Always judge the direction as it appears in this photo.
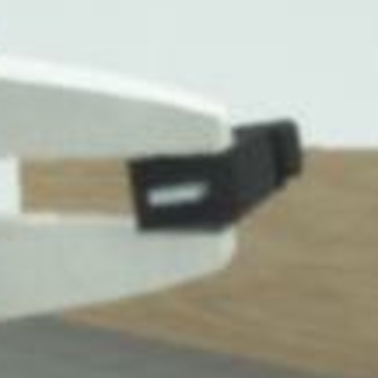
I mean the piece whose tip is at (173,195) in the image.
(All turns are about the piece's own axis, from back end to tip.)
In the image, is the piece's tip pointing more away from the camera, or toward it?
toward
